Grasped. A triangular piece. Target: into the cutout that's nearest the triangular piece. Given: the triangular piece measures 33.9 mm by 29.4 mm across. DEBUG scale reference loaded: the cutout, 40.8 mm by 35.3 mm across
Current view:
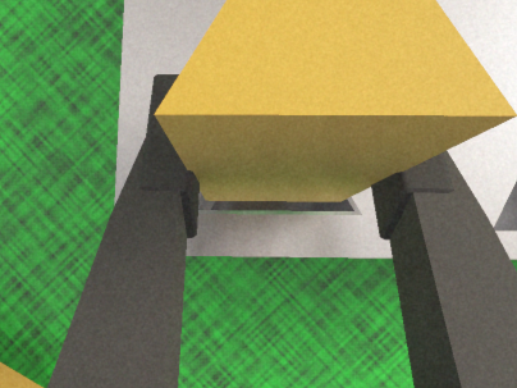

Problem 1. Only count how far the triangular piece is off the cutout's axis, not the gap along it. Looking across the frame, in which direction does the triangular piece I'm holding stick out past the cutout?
To the left.
